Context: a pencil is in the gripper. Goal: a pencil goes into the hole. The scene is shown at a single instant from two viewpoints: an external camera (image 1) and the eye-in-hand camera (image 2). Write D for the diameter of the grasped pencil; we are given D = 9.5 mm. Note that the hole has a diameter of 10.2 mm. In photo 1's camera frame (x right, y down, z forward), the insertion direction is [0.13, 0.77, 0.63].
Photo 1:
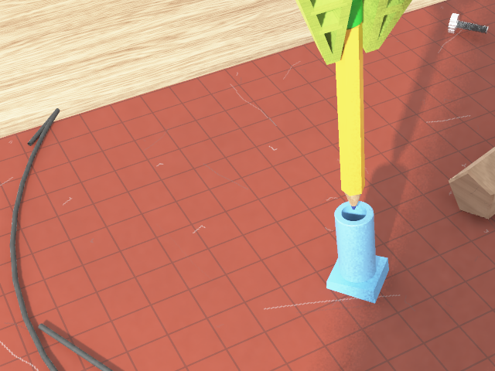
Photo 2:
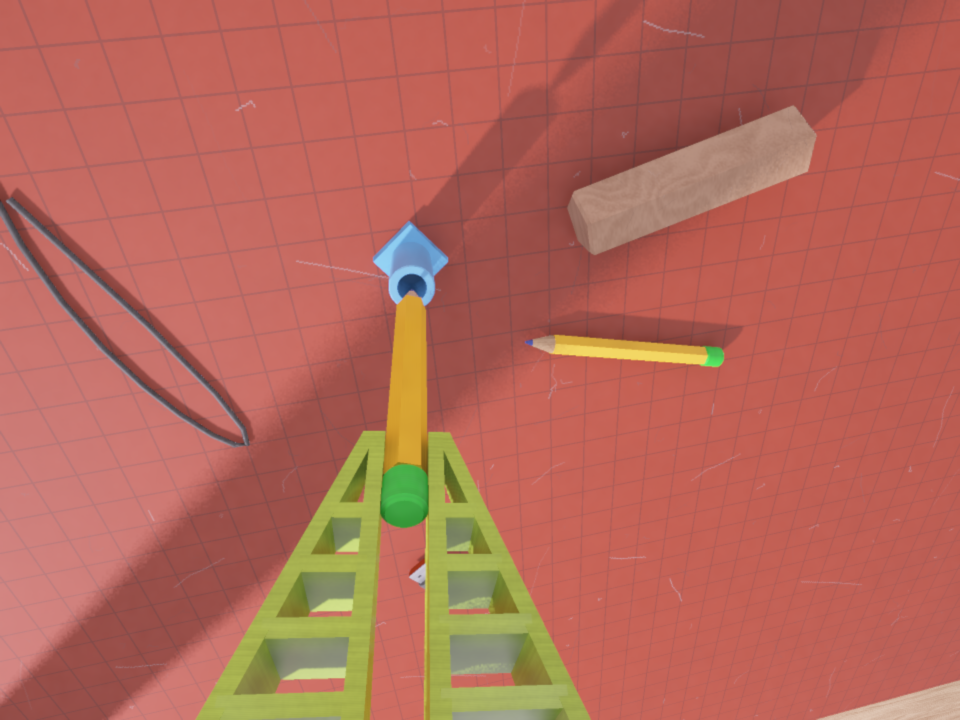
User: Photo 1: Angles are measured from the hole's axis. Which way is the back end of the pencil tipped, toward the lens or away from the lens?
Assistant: Toward the lens
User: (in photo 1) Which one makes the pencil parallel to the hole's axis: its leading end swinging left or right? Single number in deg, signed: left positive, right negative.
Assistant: -1
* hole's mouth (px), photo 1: (353, 212)
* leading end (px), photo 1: (353, 209)
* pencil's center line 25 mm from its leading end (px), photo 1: (352, 165)
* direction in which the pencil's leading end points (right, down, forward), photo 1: [0.11, 0.69, 0.72]
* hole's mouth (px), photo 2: (412, 287)
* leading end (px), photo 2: (412, 290)
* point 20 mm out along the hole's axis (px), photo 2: (412, 308)
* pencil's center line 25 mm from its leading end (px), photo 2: (410, 326)
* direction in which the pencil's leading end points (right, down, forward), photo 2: [-0.08, -0.53, 0.84]
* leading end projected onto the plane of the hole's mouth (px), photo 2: (411, 288)
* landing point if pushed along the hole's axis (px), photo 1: (354, 213)
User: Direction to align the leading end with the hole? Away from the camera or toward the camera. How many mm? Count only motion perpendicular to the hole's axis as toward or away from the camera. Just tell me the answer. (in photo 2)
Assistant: 0.2 mm toward
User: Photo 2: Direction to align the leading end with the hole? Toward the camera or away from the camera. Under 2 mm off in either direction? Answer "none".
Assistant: none
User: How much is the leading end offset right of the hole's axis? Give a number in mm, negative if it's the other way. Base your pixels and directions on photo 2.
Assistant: -0.1
